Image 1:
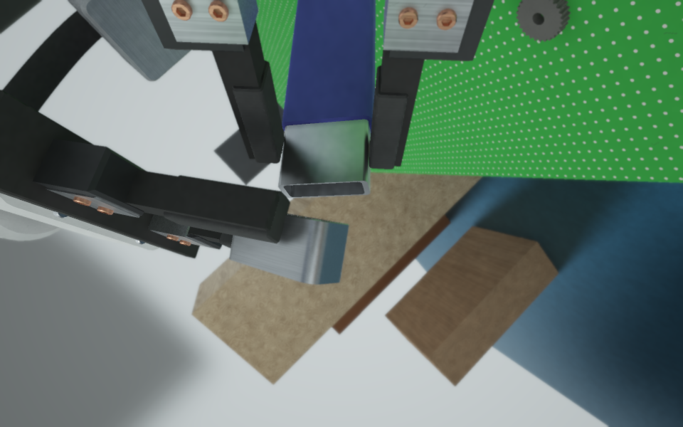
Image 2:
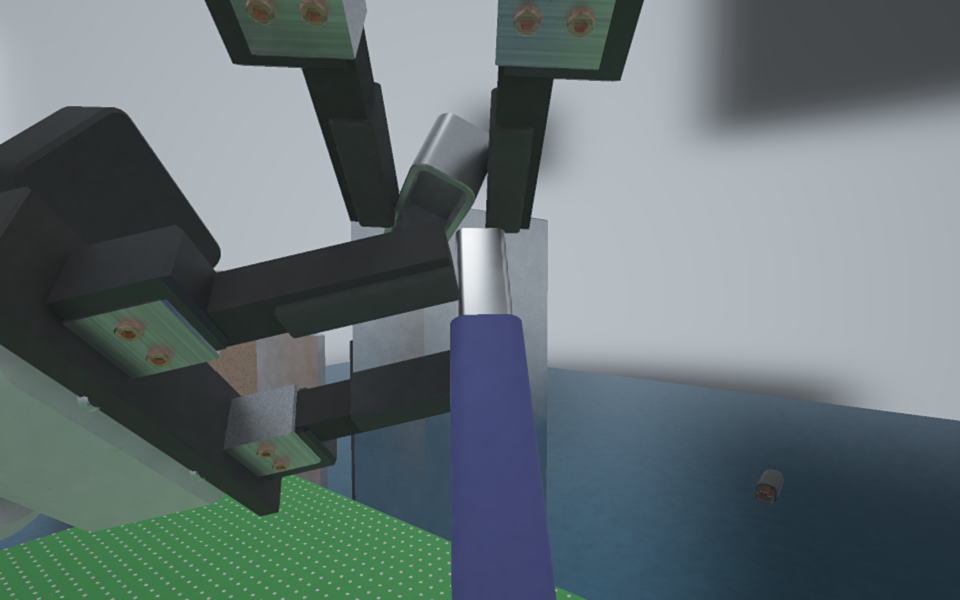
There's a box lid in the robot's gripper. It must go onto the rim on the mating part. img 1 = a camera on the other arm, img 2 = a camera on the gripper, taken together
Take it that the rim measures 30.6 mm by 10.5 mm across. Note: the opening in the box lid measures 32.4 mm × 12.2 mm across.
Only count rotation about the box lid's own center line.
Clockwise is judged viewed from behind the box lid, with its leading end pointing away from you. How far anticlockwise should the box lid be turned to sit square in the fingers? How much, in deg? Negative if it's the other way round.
-21
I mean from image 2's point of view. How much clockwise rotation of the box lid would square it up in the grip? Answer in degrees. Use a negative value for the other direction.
-21
